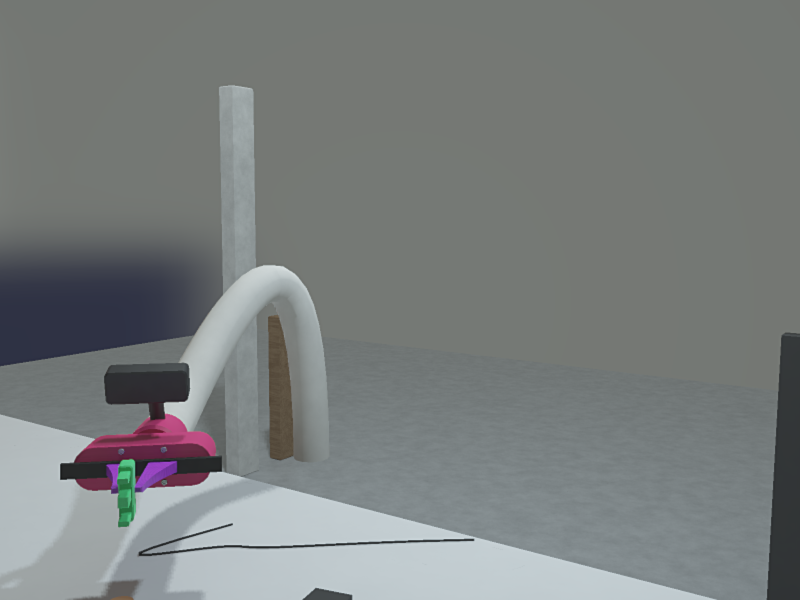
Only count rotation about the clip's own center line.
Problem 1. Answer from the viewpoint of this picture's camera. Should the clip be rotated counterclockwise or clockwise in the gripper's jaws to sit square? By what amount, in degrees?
0°
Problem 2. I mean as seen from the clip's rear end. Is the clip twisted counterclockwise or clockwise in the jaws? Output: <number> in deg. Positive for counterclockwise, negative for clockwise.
0
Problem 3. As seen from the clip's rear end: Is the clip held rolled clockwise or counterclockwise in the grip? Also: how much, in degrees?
0°
